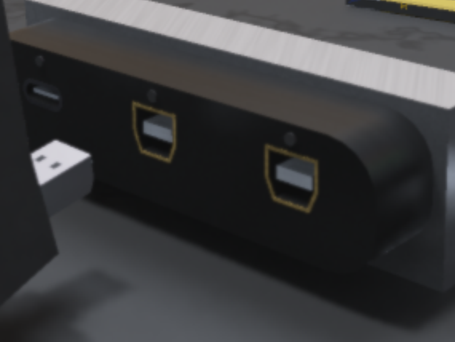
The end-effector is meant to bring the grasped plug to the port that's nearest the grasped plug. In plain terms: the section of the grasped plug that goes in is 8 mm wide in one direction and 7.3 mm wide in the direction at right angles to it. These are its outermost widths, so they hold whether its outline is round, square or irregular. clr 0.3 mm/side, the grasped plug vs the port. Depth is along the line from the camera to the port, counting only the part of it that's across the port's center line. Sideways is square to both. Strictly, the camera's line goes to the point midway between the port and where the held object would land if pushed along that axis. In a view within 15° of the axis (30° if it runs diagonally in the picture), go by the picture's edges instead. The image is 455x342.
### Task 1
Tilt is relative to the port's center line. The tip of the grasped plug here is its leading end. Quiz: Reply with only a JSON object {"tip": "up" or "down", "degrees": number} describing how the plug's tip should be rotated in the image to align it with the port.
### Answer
{"tip": "down", "degrees": 6}
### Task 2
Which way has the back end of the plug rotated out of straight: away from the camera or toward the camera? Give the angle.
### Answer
Away from the camera, 4°
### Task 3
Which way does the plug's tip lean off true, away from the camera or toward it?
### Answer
Toward
